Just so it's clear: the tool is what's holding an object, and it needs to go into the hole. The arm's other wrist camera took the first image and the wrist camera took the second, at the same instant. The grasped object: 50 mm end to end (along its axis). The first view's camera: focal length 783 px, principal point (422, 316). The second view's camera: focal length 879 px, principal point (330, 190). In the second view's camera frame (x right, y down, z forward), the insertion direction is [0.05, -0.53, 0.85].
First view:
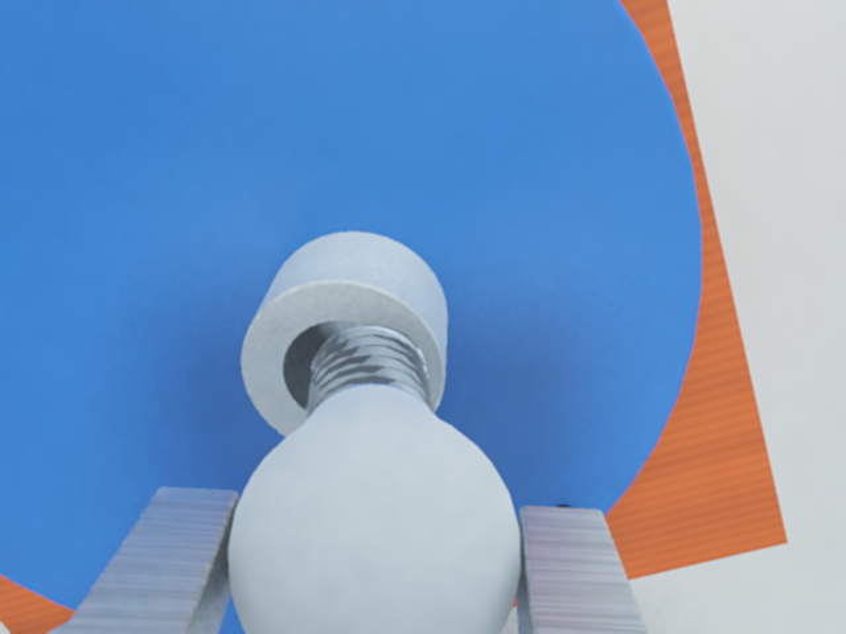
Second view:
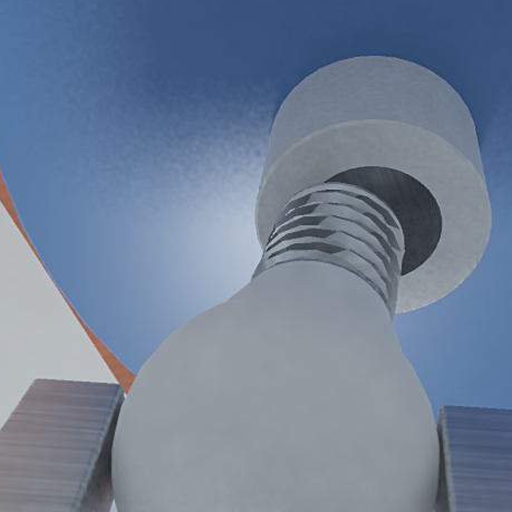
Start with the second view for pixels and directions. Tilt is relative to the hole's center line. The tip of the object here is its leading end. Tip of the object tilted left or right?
Right
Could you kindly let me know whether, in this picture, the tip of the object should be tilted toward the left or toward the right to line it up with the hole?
The tip should be tilted toward the left.
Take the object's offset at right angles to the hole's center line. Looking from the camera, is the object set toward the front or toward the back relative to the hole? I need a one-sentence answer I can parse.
It is set toward the back.
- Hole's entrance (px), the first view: (342, 374)
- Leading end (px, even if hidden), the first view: (368, 373)
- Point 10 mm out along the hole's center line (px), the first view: (332, 412)
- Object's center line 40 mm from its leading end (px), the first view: (377, 580)
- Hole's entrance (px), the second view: (372, 226)
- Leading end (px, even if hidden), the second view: (340, 235)
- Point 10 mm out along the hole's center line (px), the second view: (371, 274)
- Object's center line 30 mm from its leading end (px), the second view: (290, 409)
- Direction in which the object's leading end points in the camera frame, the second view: [0.17, -0.52, 0.84]
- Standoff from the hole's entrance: 1 mm
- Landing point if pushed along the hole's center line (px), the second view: (340, 230)
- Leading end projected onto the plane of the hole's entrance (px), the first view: (369, 369)
